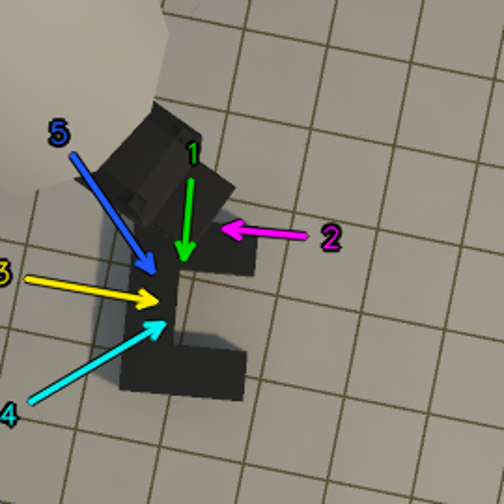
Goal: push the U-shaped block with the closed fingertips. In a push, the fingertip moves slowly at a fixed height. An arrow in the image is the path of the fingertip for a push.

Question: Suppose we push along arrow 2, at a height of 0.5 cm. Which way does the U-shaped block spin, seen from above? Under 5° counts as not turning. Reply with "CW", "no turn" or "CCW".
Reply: CCW

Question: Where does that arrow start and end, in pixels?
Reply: From (304, 236) to (225, 228)
